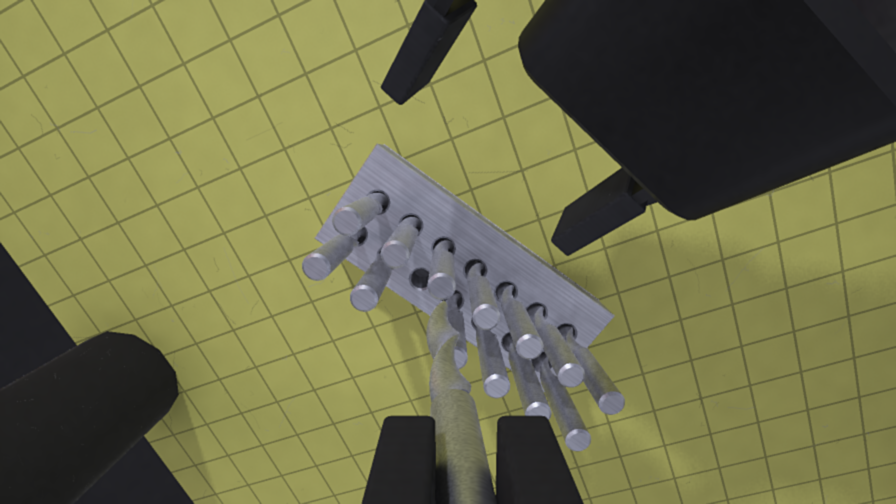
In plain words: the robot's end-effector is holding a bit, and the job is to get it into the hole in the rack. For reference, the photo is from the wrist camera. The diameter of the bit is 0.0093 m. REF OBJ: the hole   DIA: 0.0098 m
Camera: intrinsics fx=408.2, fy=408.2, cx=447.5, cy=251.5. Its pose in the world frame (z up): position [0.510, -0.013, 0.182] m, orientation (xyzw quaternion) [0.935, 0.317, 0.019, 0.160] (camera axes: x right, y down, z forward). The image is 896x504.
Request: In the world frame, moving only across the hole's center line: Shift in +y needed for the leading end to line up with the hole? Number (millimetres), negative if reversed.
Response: -13.7
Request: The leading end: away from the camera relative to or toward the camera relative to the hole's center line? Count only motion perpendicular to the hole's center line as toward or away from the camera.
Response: toward
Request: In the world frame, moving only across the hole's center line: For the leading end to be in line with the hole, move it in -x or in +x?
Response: -x
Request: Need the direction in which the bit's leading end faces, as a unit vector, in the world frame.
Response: [-0.10, -0.10, -0.99]
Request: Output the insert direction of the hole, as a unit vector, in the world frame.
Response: [0.00, -0.11, -0.99]
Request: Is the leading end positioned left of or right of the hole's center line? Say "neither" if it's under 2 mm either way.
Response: right
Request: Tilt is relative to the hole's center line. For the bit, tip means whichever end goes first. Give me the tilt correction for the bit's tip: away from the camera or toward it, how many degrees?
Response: Away from the camera, 3°
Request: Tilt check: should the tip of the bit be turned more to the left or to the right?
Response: right
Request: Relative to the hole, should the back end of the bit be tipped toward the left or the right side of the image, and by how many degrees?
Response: Toward the left side, 5 degrees
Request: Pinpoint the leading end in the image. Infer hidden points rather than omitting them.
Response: [440, 314]
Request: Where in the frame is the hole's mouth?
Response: [420, 279]
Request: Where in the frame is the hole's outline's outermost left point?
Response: [410, 277]
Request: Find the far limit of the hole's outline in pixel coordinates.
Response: [419, 288]
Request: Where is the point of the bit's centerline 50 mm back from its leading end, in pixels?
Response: [455, 428]
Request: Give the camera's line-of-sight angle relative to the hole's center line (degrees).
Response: 17 deg
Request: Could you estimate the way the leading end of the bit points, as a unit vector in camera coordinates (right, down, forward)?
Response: [-0.08, -0.29, 0.95]
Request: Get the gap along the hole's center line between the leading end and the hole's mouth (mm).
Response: 68.5 mm
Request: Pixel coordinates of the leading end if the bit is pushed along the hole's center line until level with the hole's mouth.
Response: [443, 260]
